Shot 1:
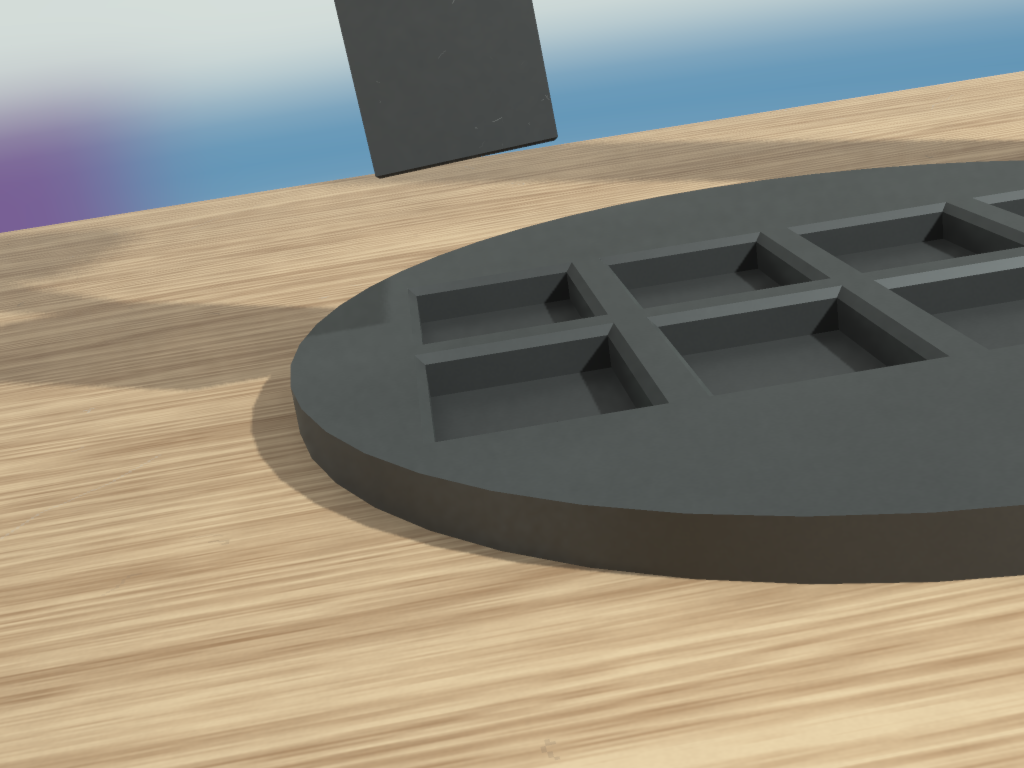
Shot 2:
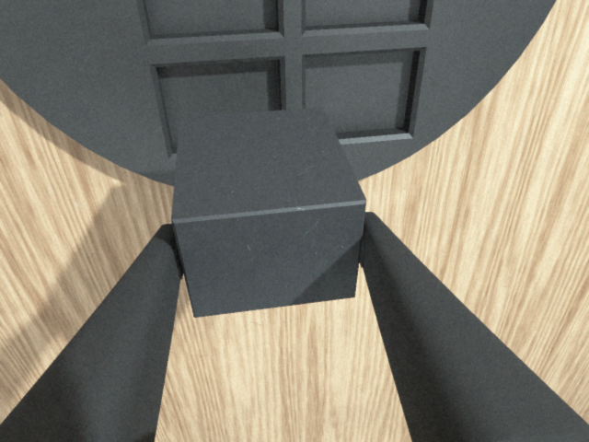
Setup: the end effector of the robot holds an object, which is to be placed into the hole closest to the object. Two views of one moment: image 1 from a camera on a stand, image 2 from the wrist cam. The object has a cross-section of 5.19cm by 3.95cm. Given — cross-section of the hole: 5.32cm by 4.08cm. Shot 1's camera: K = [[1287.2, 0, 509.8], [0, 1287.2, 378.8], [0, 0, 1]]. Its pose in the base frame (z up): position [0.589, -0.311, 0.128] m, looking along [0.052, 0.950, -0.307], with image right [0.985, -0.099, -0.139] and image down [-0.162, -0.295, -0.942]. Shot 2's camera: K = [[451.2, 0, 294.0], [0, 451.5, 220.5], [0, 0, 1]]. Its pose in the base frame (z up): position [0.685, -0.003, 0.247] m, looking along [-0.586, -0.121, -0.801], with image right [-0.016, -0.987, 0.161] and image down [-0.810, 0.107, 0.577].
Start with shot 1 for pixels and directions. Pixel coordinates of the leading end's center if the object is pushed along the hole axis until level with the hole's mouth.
(485, 313)
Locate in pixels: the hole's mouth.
(499, 300)
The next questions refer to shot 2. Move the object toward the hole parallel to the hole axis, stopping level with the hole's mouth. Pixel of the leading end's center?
(247, 117)
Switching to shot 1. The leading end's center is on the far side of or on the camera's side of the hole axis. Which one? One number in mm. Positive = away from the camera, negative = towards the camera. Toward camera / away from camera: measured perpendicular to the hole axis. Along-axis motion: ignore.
-11
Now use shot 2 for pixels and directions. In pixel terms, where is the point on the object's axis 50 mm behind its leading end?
(270, 243)
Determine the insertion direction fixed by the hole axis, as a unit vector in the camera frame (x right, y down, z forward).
[-0.16, -0.58, 0.80]
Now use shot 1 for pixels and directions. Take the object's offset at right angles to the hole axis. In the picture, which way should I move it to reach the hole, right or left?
right
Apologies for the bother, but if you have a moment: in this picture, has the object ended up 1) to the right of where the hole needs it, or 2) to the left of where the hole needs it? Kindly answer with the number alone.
2
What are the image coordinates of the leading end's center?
(460, 145)
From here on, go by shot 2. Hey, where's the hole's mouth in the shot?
(224, 110)
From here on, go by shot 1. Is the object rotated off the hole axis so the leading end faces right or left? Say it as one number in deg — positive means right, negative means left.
4
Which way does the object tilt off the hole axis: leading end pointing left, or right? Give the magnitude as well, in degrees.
Right, 4°
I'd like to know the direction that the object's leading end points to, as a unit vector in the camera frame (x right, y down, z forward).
[0.20, 0.93, 0.30]
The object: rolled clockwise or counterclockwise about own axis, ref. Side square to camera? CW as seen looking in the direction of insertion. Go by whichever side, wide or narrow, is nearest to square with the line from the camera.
Counterclockwise
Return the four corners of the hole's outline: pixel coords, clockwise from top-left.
(415, 288), (565, 264), (597, 313), (421, 342)
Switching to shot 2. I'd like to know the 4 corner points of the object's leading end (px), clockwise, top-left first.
(182, 118), (320, 108), (317, 191), (197, 203)
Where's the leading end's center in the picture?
(255, 158)
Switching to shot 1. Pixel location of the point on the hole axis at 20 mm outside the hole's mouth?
(488, 221)
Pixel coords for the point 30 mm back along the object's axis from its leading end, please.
(431, 13)
